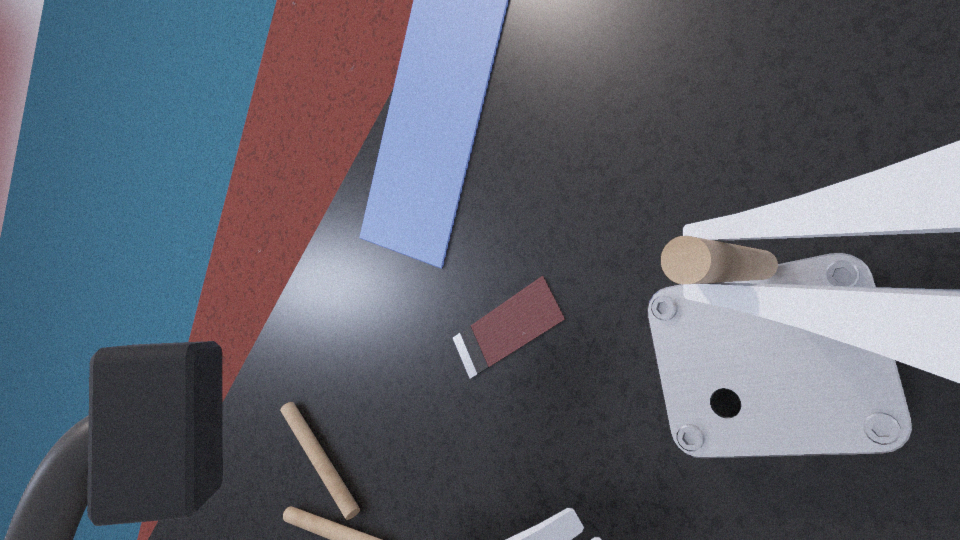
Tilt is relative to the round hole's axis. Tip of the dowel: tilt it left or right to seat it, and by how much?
Right by 2°
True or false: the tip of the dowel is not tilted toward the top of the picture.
False
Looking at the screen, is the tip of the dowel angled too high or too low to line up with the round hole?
Too high
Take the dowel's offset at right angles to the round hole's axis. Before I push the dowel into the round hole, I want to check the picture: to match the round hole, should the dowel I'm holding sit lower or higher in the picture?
lower
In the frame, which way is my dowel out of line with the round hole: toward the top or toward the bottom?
top
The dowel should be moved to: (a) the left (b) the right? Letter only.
a
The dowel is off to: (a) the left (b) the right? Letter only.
b
